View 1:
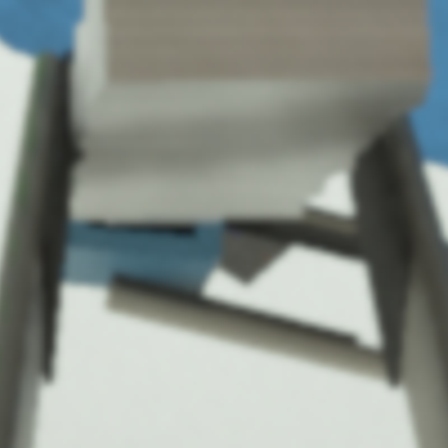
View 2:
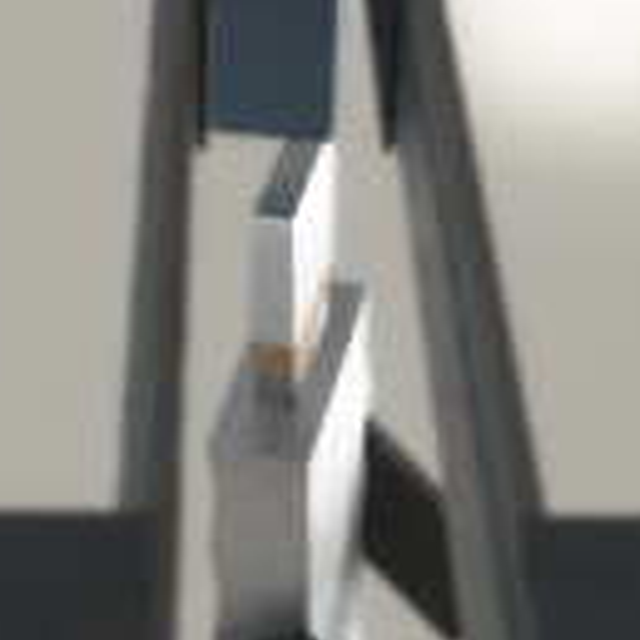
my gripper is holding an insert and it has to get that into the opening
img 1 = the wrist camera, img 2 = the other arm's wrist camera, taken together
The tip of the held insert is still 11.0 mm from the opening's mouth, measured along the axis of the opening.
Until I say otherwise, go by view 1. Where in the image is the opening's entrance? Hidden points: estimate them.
[145, 213]

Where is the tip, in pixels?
[161, 205]

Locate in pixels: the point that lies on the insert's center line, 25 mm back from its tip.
[183, 168]

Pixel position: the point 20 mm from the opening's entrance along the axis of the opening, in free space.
[151, 180]

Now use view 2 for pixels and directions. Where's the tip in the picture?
[290, 176]

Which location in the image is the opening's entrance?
[284, 70]

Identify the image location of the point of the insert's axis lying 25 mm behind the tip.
[291, 379]

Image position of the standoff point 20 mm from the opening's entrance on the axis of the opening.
[279, 235]

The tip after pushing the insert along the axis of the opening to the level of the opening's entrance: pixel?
[293, 82]

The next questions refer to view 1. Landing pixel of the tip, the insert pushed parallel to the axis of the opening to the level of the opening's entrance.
[158, 222]

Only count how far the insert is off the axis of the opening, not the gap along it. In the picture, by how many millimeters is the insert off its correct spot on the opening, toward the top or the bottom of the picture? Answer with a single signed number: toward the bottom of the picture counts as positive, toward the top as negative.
+1 mm

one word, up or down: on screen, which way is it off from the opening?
down

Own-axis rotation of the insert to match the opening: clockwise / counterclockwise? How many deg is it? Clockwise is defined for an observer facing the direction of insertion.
7.2° clockwise

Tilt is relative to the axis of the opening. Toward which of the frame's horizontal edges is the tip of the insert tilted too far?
Toward the top edge

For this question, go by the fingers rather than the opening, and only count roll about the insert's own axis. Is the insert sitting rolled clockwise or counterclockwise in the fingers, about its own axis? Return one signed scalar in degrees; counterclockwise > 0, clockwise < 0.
2.2

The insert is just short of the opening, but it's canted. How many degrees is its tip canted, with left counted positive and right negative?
+2.8°

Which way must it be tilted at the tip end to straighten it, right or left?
right

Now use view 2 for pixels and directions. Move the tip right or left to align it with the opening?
Left
